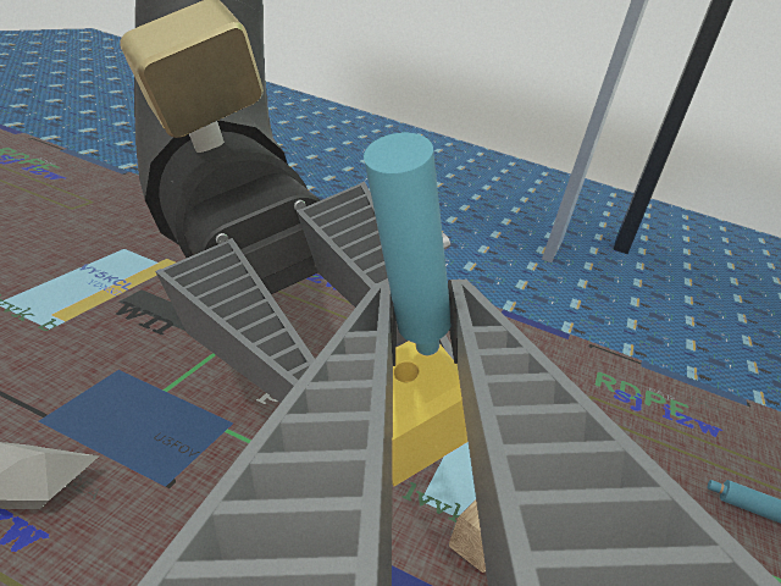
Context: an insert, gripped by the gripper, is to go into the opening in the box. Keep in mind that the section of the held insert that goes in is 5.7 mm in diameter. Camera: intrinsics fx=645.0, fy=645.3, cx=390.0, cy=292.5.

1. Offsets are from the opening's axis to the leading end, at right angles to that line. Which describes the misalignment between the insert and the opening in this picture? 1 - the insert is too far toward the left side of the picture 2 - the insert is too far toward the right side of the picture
2
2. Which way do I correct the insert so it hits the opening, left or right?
left
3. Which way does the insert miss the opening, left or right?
right
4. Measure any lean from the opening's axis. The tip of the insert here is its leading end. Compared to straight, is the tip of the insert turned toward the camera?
Yes
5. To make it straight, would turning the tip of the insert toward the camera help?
No
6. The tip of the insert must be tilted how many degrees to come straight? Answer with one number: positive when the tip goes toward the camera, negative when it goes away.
-2°
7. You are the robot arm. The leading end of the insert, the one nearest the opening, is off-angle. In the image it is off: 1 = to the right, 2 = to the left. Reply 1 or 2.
1
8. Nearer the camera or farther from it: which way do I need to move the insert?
Nearer the camera.
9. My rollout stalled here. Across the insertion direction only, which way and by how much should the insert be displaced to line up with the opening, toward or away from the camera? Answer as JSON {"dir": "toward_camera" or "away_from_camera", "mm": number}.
{"dir": "toward_camera", "mm": 2.7}
